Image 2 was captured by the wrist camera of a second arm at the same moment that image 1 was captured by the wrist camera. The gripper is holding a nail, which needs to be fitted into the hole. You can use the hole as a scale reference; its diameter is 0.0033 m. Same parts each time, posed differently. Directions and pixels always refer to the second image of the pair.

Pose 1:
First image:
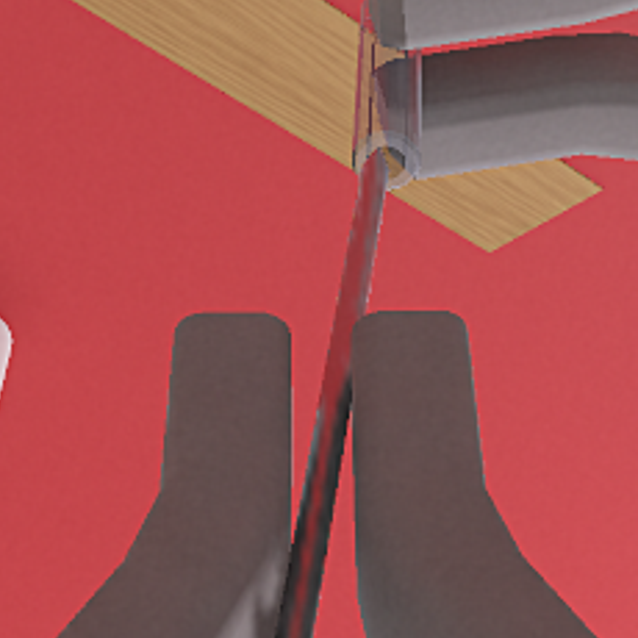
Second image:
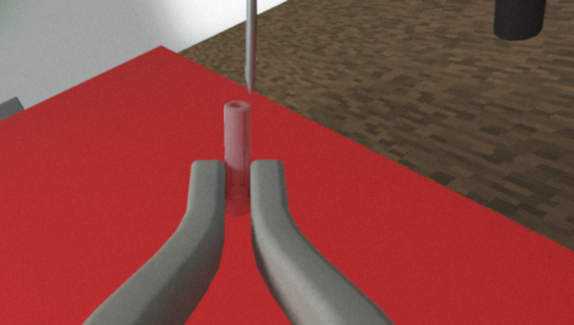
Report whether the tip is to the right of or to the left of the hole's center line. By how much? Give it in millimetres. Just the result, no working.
Right, 2.8 mm
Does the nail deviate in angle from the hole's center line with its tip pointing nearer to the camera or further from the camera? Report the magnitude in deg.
Nearer, 4°
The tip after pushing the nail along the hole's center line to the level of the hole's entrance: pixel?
(250,104)
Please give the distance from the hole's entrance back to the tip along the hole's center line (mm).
2.3 mm

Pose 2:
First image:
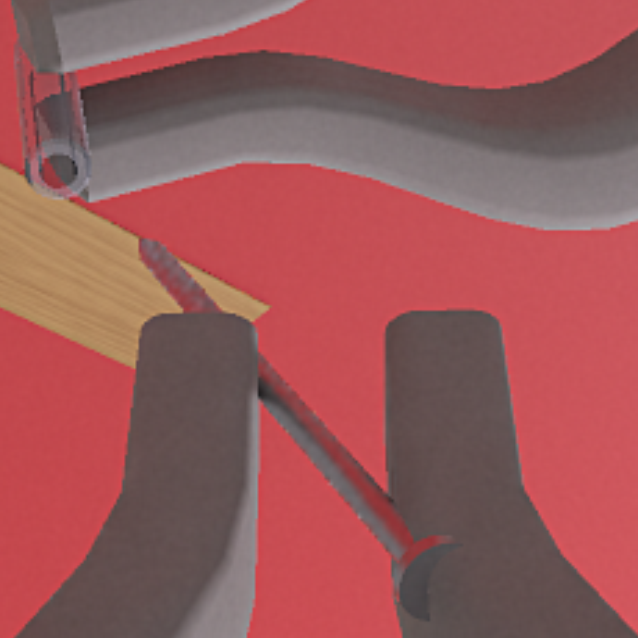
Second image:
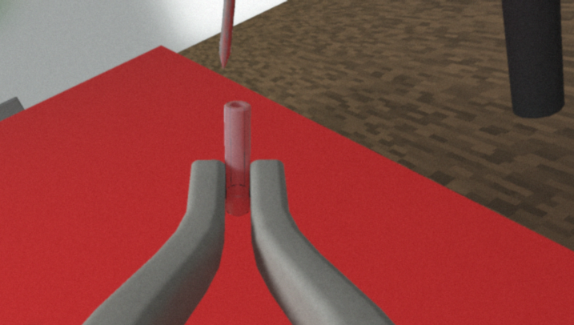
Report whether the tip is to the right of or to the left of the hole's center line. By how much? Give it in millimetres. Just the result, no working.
Left, 2.9 mm
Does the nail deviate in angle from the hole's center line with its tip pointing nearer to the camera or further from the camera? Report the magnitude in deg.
Further, 12°
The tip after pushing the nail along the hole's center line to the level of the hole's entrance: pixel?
(224,114)
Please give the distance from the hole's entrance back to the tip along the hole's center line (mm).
9.9 mm

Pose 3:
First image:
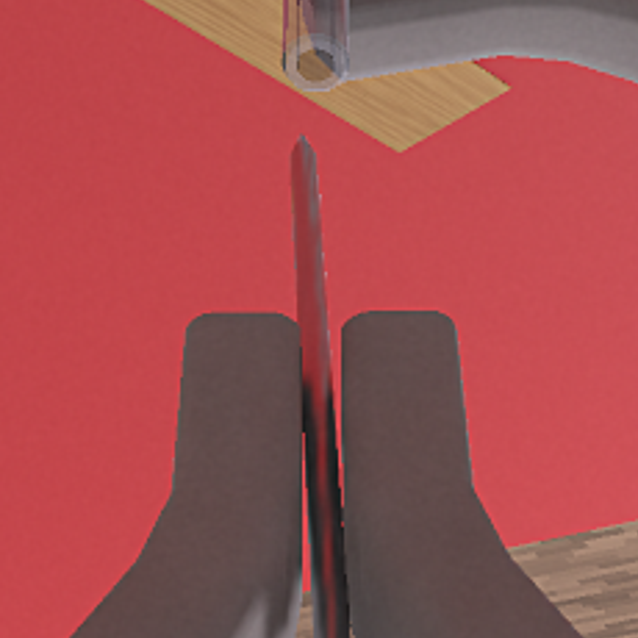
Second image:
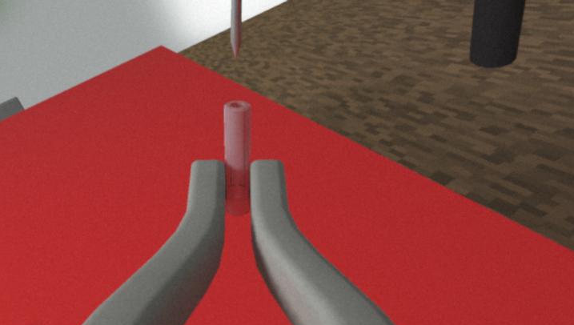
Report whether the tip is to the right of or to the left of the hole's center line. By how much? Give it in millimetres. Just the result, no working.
Left, 0.3 mm
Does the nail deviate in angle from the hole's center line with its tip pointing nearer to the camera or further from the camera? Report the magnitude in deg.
Further, 2°
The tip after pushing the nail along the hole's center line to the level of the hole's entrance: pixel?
(236,102)
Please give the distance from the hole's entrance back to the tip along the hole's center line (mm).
10.1 mm

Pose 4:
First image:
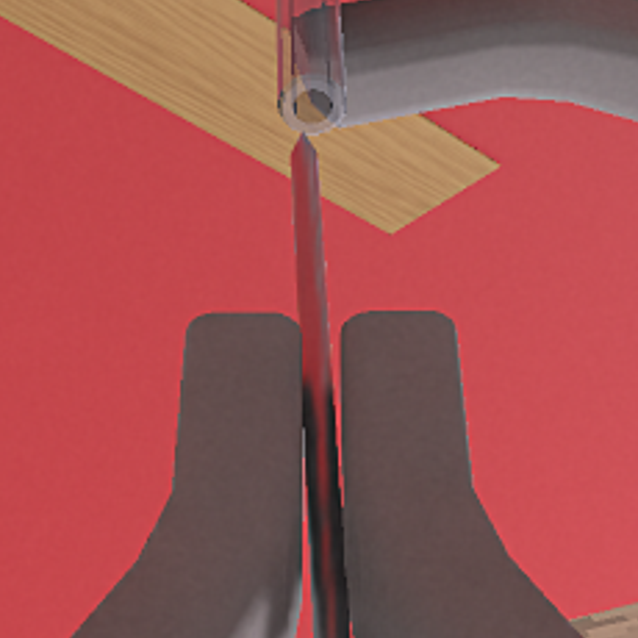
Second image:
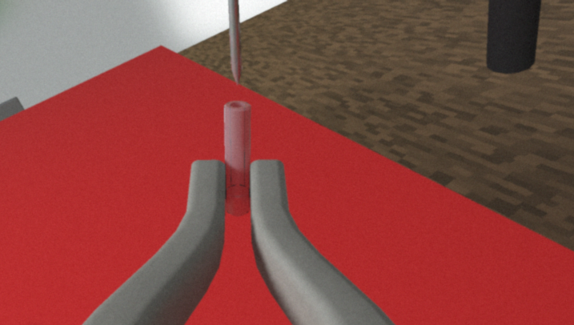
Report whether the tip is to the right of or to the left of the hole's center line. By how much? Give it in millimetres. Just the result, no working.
0.0 mm
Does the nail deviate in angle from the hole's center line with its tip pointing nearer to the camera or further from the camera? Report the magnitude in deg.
0°
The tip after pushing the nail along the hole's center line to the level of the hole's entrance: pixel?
(237,103)
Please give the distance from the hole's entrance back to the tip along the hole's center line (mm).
4.2 mm
